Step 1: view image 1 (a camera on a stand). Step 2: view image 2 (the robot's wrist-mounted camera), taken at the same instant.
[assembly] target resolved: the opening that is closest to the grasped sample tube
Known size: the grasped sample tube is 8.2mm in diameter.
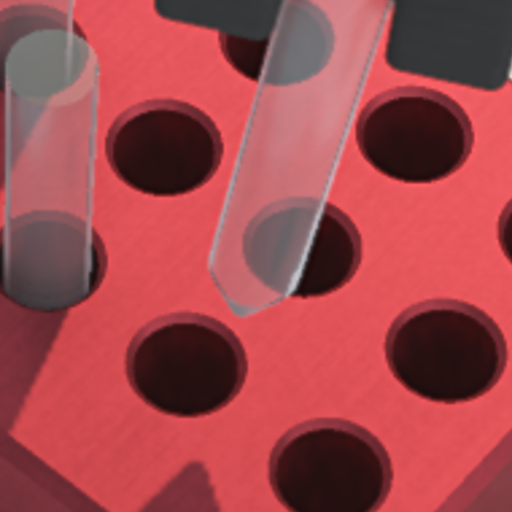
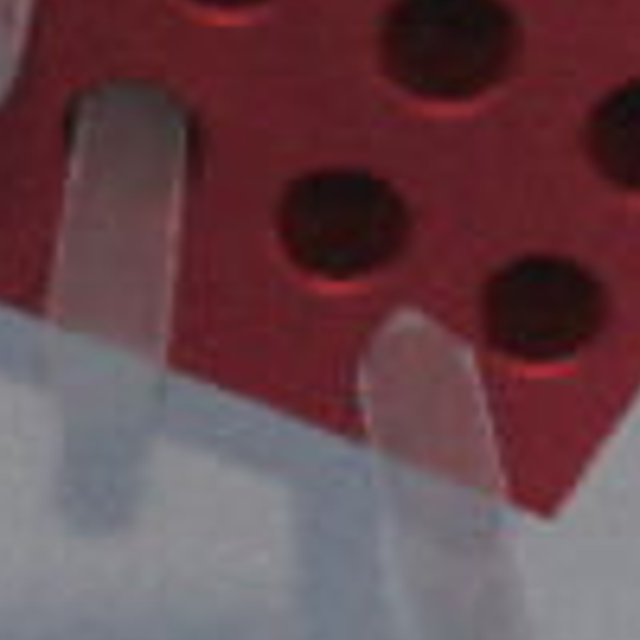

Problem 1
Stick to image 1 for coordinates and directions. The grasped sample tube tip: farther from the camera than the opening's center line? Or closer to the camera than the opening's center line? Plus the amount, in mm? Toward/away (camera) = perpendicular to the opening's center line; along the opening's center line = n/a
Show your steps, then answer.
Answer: Image 1: tip at [241, 307], opening at [186, 364]
Image 2: tip at [404, 318], opening at [340, 230]
Let g be the gap along the axis, d the offset away from image 1's camera, and s the offset to the right in image 1
s ≈ 4.4 mm
In image 1 it looks 5.6 mm out along the axis: 0.51 g + 0.86 d - 0.01 s = 5.6
In image 2 it looks 6.4 mm out along the axis: 0.51 g - 0.85 d - 0.11 s = 6.4
Solving: g = 12.3 mm, d = -0.7 mm
Final answer: Closer, 0.7 mm
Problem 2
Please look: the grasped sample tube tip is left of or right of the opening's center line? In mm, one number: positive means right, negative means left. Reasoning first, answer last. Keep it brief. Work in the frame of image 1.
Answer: Tip at [241, 307], opening at [186, 364]
Gap along the axis ≈ 12.3 mm
Pushed straight in, it lands at [232, 375]
Its miss has a component of 47.6 px right
Scale that way ≈ 10.73 px/mm
Offset = 47.6 / 10.73 = 4.4 mm
Final answer: +4.4
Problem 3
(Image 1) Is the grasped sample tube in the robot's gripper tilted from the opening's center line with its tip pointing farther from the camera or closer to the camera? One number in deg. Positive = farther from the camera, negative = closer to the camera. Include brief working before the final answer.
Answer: If it were straight, the grasped sample tube would be seen about 31° from end-on
It's seen about 31° from end-on
Its back end leans 31 - 31 = 0°
Final answer: 0
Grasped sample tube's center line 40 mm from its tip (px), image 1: [319, 57]
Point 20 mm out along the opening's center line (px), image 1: [198, 249]
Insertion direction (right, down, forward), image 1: [0.01, 0.46, 0.89]
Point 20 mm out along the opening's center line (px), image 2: [342, 377]
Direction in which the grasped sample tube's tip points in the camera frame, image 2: [-0.09, -0.71, 0.69]
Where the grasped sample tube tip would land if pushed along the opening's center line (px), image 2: [400, 231]
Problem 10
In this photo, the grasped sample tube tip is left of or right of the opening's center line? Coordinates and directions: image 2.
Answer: Right
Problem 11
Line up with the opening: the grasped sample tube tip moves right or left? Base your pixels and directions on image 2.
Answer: Left
